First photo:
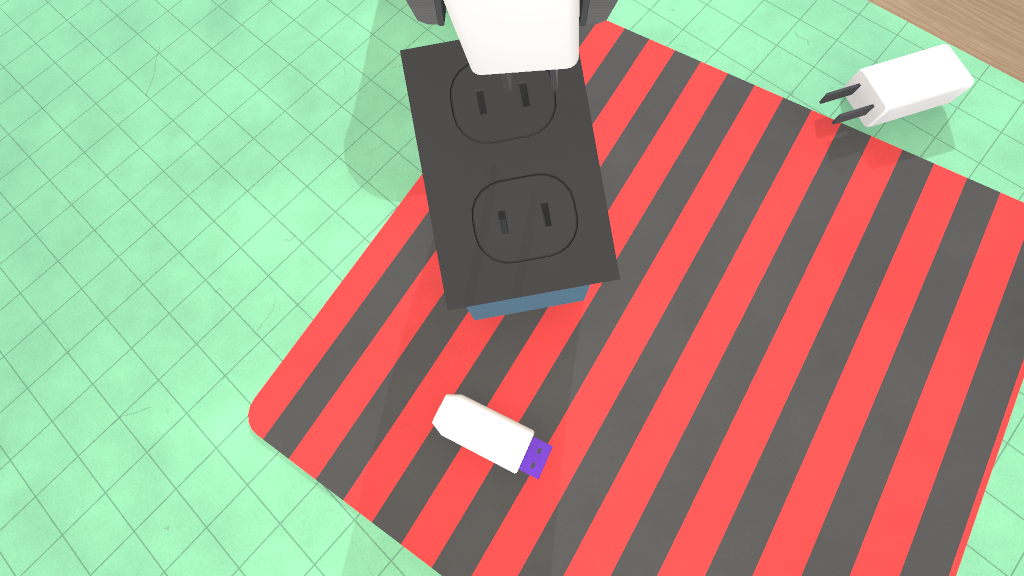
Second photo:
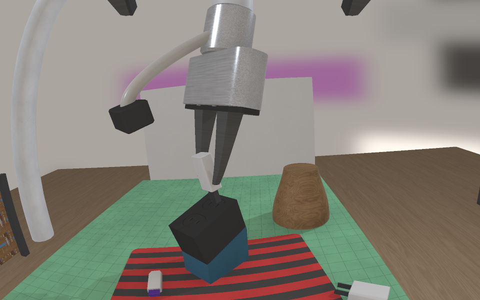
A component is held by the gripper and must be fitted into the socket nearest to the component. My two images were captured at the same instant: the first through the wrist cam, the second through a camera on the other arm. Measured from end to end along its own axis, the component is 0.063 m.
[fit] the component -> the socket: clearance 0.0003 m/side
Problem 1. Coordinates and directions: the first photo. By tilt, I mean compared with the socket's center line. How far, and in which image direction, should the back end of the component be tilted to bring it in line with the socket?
8° to the right
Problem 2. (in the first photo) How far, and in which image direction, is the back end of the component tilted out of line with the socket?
8° to the left
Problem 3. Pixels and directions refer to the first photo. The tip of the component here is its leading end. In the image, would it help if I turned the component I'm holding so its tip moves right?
No
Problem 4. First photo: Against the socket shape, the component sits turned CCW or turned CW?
CW
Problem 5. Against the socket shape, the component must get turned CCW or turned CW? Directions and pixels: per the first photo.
CCW
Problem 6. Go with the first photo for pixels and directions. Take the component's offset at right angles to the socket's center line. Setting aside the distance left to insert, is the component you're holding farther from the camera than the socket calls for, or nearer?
Farther
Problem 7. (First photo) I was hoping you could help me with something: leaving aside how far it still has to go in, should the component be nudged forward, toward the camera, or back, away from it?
forward
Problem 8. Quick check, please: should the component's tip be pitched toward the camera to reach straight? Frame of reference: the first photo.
No
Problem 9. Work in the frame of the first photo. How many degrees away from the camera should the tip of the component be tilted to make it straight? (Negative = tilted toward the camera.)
6°
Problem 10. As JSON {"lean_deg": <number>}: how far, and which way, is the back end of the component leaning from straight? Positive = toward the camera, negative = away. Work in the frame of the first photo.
{"lean_deg": -6}
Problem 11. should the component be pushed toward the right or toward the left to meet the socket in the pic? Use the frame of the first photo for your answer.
toward the left
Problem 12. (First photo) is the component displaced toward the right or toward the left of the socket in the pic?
toward the right
